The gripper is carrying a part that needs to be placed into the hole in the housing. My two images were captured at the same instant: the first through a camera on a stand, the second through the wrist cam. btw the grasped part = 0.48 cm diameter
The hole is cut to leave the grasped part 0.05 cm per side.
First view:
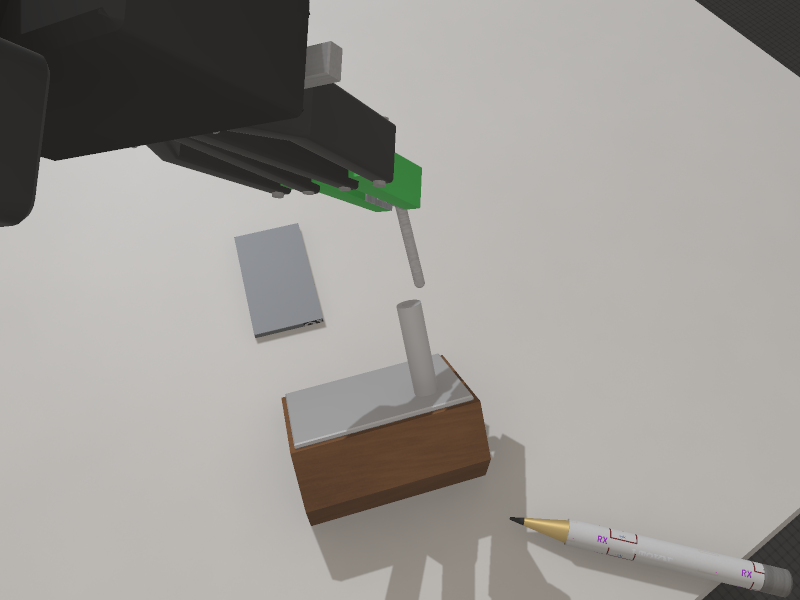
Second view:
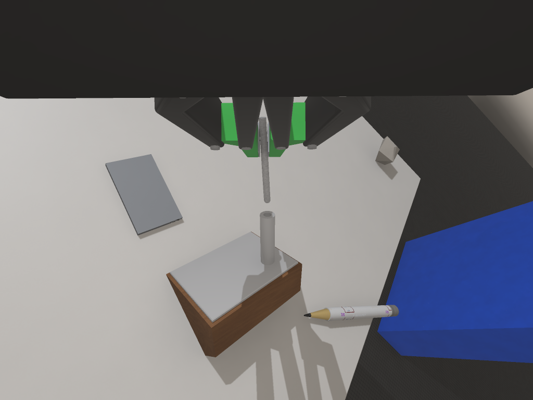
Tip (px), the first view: [420, 287]
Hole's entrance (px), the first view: [408, 303]
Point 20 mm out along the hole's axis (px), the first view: [399, 259]
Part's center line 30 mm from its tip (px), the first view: [404, 222]
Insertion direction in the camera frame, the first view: [0.19, 0.94, 0.27]
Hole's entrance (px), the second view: [267, 214]
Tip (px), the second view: [267, 202]
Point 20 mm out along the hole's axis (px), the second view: [267, 188]
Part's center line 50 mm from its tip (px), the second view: [263, 135]
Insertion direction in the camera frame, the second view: [0.01, 0.89, 0.46]
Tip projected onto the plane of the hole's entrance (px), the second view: [267, 206]
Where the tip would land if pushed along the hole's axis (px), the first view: [422, 294]
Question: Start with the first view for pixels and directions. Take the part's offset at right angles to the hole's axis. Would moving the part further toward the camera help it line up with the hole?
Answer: Yes
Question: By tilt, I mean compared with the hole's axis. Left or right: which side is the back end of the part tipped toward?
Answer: Left
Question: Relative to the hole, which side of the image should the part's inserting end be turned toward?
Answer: Left
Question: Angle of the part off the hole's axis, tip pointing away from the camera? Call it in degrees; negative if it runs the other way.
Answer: -1
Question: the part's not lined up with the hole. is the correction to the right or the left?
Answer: to the left
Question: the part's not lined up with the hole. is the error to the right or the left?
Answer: to the right
